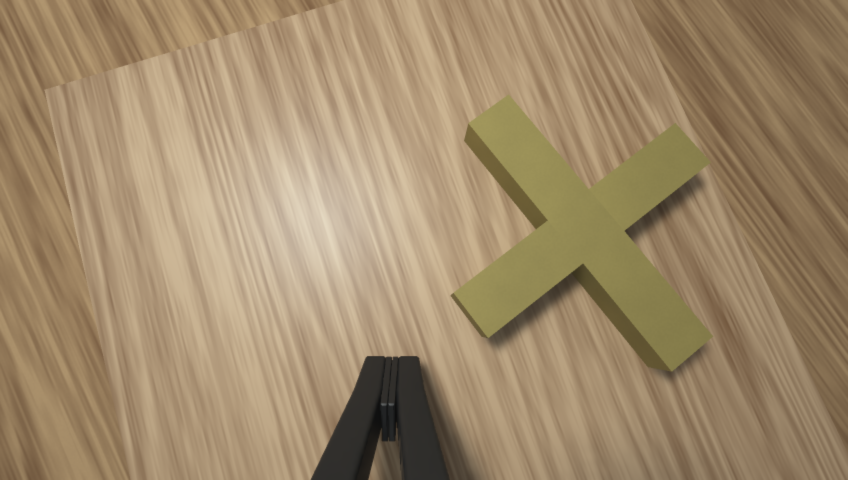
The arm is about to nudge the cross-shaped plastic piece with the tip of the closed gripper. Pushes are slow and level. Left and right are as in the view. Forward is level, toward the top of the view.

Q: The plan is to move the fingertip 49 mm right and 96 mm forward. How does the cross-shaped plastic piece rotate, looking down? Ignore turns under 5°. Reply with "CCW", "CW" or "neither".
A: CW
